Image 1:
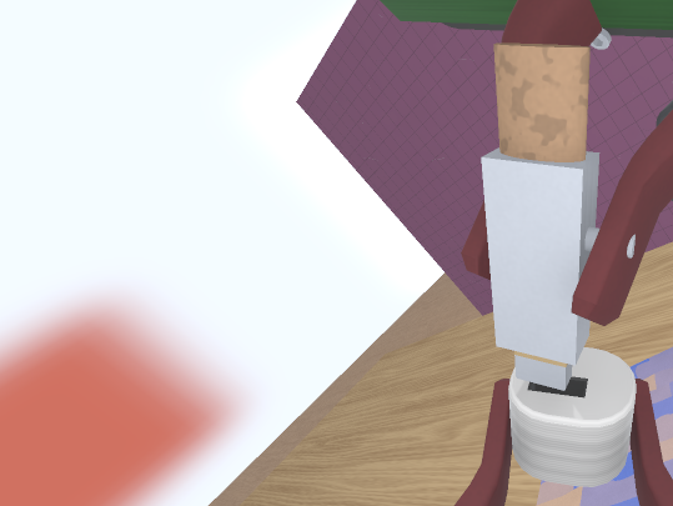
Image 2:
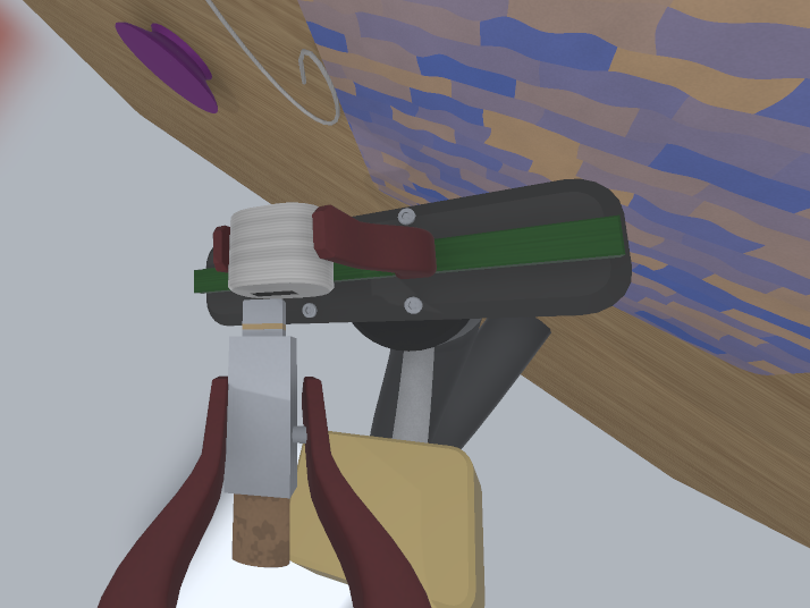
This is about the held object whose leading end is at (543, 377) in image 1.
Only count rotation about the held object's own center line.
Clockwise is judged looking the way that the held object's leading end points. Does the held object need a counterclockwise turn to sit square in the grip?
no
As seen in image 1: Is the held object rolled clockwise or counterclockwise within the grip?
counterclockwise
